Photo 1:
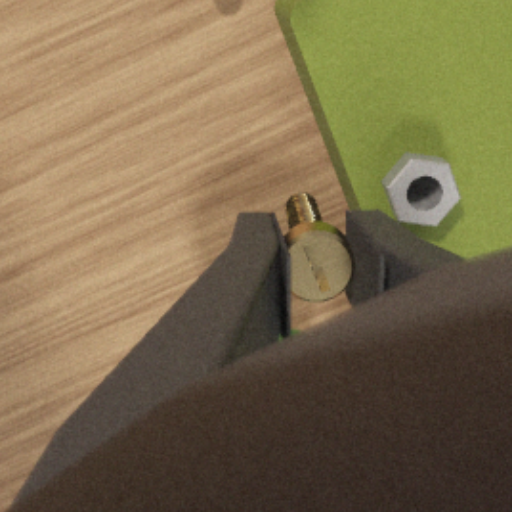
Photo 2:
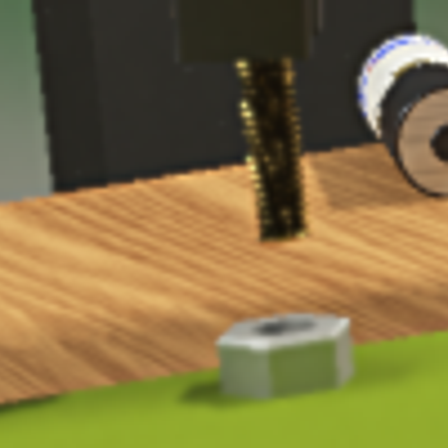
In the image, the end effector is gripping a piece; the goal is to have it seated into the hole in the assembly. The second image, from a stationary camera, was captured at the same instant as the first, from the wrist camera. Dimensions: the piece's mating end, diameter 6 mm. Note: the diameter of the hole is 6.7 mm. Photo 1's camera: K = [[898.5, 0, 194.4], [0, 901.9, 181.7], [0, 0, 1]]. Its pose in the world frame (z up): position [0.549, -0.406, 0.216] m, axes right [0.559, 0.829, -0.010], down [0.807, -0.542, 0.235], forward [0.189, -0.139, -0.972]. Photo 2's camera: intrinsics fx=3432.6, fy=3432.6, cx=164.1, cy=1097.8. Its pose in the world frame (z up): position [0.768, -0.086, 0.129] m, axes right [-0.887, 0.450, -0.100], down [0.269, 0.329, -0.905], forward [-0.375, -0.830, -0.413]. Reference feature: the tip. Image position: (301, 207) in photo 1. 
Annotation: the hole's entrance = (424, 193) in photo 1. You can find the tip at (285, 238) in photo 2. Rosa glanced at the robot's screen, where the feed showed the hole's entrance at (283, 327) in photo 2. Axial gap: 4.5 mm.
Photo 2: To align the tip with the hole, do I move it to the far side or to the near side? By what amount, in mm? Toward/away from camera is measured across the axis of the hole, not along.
23.2 mm to the near side
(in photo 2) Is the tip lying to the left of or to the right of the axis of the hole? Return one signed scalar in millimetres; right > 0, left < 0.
1.0
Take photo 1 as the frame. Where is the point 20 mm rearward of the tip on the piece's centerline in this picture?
(311, 245)
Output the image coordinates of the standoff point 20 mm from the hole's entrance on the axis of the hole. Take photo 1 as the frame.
(453, 223)
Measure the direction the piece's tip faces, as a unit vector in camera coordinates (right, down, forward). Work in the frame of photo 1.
[0.04, -0.27, 0.96]
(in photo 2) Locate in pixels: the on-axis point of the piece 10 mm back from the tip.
(273, 143)
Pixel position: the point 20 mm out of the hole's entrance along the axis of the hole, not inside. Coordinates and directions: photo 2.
(265, 125)
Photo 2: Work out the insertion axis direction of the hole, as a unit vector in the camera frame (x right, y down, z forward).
[0.10, 0.91, 0.41]
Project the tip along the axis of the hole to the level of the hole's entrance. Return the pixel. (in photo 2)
(288, 280)
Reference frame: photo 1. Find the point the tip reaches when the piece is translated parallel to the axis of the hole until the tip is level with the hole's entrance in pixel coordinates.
(298, 201)
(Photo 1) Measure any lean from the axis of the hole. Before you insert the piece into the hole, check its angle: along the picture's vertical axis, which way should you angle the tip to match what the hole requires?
Down
